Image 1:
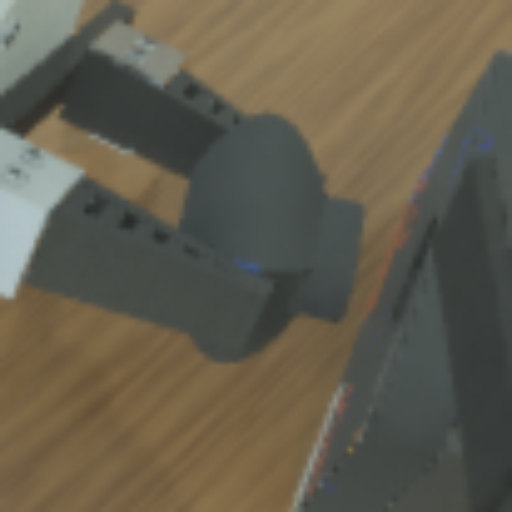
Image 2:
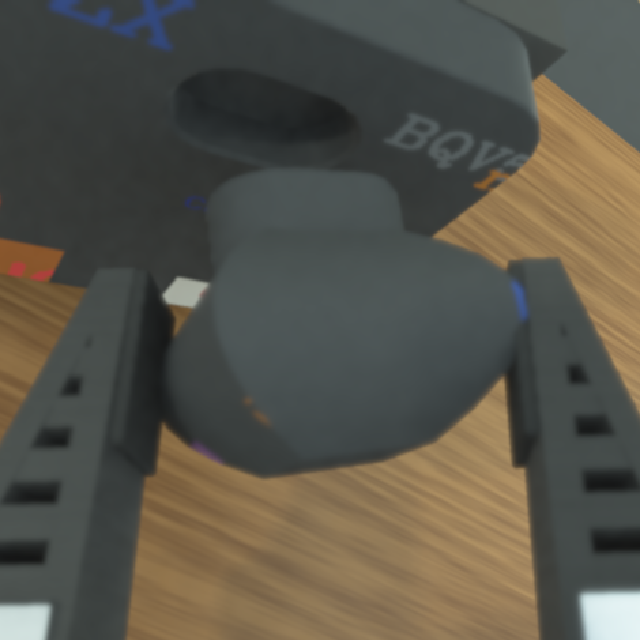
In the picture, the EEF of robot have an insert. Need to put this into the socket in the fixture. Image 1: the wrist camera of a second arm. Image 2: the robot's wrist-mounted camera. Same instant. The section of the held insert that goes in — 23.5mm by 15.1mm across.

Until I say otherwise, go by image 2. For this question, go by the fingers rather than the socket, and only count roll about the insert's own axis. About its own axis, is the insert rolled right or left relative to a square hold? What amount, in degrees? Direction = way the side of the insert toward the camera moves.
27° right

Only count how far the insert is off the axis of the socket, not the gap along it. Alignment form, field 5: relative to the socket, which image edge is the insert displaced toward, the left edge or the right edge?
Right edge

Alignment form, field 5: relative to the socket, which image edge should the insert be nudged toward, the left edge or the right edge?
Left edge

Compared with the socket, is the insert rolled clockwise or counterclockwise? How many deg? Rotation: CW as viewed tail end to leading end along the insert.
8° counterclockwise

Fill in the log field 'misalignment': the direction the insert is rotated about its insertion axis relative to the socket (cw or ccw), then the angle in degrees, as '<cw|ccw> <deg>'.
ccw 8

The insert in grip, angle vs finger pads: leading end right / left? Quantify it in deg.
9° left

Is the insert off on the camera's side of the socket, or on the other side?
the camera's side

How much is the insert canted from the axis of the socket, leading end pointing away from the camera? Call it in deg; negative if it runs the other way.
-8

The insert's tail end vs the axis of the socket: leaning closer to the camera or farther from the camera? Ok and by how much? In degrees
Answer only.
8° farther

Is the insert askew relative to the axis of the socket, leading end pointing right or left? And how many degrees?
7° left
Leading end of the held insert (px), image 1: (352, 263)
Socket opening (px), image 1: (411, 278)
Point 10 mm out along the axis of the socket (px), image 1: (361, 256)
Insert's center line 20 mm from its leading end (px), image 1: (244, 239)
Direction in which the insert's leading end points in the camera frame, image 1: [0.97, 0.21, -0.13]
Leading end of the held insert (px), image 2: (303, 198)
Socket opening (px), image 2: (266, 126)
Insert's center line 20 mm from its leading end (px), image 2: (329, 357)
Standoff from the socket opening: 11 mm
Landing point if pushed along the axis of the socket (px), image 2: (300, 121)
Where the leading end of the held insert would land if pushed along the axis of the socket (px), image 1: (410, 287)

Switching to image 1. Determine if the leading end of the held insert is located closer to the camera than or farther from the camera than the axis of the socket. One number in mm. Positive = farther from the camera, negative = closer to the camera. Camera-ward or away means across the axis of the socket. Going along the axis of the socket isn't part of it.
-4

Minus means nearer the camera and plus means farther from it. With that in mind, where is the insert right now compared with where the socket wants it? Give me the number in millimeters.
-4 mm
